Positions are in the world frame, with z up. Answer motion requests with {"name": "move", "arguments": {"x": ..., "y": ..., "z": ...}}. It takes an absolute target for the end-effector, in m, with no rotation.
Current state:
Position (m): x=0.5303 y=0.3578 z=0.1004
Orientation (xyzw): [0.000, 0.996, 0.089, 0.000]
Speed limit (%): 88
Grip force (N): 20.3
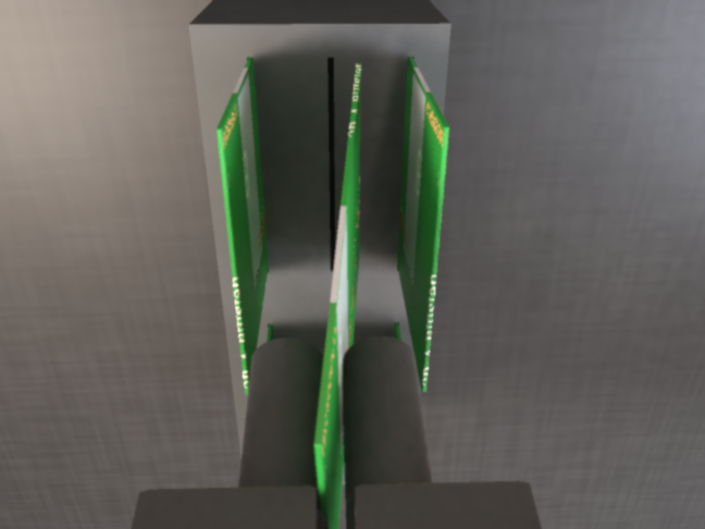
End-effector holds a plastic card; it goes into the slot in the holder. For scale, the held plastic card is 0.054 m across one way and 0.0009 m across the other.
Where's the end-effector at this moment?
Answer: x=0.5303 y=0.3578 z=0.1004
